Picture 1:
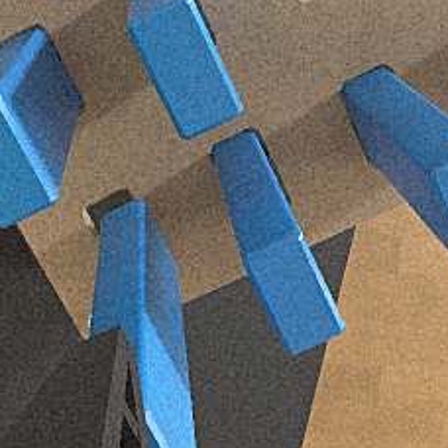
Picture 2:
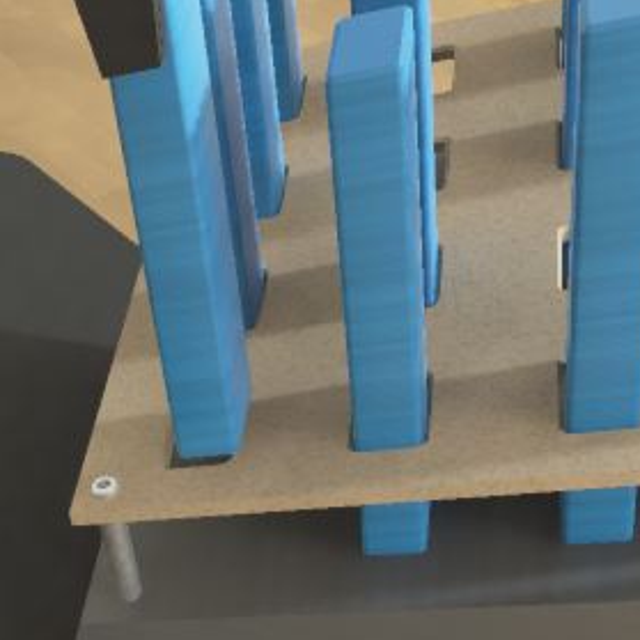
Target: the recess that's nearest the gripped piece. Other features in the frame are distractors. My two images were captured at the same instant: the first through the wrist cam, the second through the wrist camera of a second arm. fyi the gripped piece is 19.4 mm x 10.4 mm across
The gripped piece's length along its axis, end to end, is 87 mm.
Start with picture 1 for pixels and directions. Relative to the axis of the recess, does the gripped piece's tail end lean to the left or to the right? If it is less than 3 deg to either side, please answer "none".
none
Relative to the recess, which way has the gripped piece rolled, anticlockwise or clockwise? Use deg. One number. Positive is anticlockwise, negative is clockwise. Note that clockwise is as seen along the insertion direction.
-1
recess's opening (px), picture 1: (125, 237)
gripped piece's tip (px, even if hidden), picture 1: (139, 241)
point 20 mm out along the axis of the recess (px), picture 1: (123, 272)
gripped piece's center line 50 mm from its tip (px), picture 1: (140, 346)
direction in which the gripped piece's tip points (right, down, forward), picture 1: [-0.02, -0.34, 0.94]
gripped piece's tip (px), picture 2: (216, 425)
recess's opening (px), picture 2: (202, 429)
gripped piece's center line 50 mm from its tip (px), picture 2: (173, 158)
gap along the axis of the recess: 2 mm
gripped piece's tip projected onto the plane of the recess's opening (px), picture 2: (217, 433)
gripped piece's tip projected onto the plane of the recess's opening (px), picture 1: (139, 238)
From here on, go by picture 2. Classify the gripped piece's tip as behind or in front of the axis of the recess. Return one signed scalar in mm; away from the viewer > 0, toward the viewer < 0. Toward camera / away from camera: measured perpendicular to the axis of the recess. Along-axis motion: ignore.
-2
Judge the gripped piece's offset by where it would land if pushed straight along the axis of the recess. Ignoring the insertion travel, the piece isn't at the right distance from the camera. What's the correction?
Move it farther from the camera.
